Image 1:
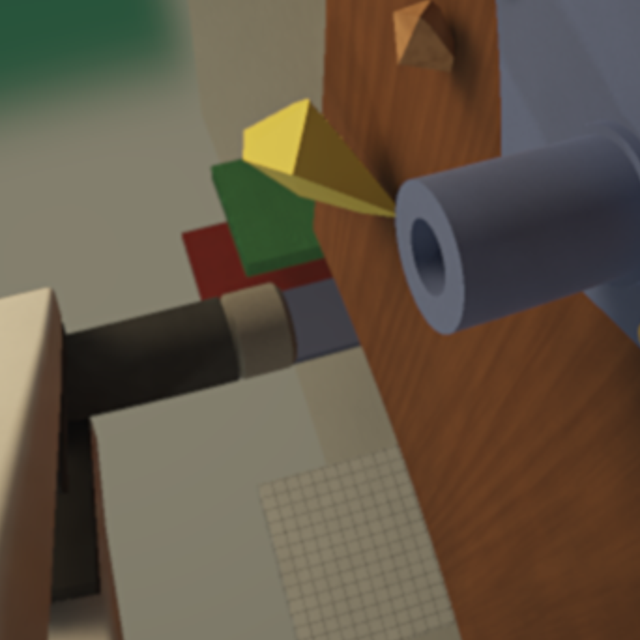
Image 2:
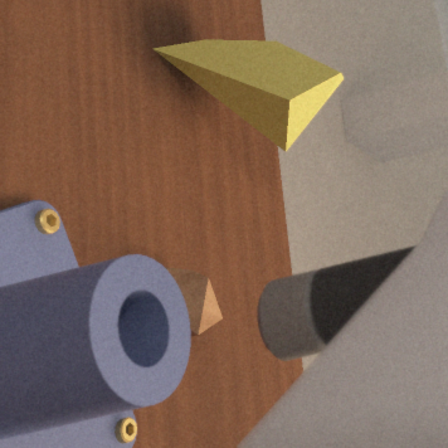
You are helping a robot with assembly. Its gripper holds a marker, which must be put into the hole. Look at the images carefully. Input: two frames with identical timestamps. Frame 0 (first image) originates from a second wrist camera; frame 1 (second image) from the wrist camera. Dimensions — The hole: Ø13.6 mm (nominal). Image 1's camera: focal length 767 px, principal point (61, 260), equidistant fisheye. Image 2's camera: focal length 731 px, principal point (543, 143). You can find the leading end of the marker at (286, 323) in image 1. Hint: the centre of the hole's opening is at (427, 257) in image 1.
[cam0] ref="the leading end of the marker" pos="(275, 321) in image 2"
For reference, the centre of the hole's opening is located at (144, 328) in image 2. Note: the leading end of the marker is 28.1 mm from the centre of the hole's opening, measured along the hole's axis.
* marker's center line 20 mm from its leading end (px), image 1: (158, 356)
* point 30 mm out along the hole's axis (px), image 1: (259, 302)
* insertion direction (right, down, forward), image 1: [0.97, -0.24, -0.08]
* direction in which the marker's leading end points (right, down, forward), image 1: [0.97, -0.24, -0.08]
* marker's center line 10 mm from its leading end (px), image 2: (333, 307)
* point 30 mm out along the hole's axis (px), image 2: (304, 289)
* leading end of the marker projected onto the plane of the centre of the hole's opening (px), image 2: (115, 358)
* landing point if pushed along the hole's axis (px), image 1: (452, 277)
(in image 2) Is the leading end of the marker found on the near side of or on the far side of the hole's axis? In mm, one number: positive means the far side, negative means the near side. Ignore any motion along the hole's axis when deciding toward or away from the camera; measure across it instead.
-8.3
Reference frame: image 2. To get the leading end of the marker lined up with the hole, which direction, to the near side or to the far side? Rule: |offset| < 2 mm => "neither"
far side
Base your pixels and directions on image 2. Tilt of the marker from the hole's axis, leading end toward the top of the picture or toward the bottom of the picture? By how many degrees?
0°
